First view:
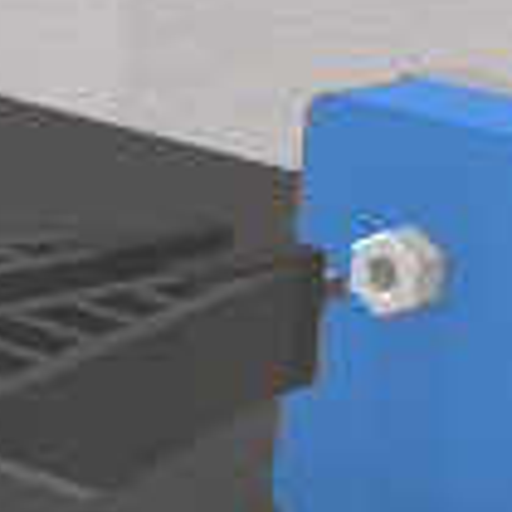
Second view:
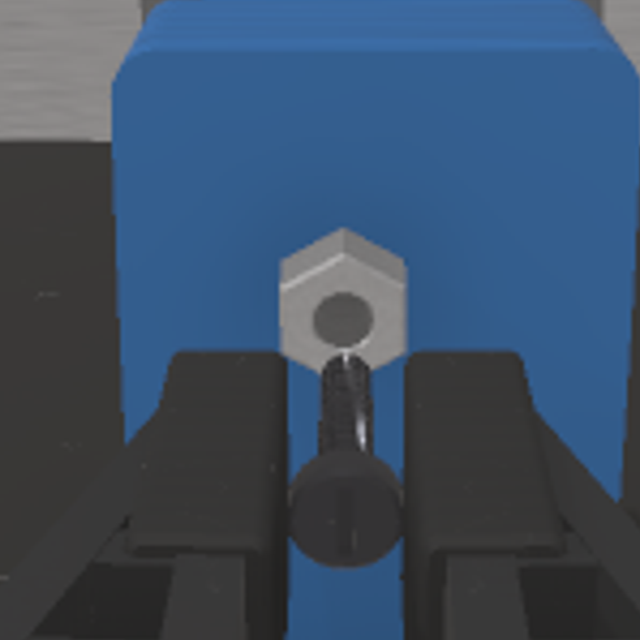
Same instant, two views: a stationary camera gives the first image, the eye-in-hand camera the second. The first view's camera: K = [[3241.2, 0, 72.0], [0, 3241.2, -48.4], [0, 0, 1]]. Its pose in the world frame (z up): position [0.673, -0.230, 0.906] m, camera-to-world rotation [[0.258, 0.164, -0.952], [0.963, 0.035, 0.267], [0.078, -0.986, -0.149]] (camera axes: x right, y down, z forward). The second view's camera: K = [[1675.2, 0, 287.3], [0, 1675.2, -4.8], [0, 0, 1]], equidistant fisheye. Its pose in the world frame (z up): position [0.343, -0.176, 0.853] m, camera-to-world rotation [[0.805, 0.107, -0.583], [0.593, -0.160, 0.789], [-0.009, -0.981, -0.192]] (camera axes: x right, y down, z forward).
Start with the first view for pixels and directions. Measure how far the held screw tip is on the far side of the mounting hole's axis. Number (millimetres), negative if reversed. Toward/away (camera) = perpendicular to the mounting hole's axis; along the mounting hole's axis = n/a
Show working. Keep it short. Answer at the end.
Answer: The first view: tip at [333, 286], mounting hole at [381, 274]
The second view: tip at [346, 375], mounting hole at [343, 322]
Let g be the gap along the axis, d the offset away from the first view's camera, and s the offset downward in the first view
s ≈ 0.0 mm
In the first view it looks 6.5 mm out along the axis: 0.59 g + 0.81 d = 6.5
In the second view it looks 0.2 mm across the axis (right is positive): -0.92 d + 0.4 s = 0.2
Solving: g = 11.3 mm, d = -0.2 mm
Final answer: -0.2
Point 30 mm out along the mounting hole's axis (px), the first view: [248, 307]
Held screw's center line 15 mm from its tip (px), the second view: [345, 464]
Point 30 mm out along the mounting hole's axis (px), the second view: [343, 490]
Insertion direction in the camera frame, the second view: [0.03, -0.19, 0.98]
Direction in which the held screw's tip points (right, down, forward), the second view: [0.03, -0.19, 0.98]
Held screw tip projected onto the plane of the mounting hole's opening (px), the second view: [346, 320]
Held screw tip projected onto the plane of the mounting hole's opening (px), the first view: [382, 274]
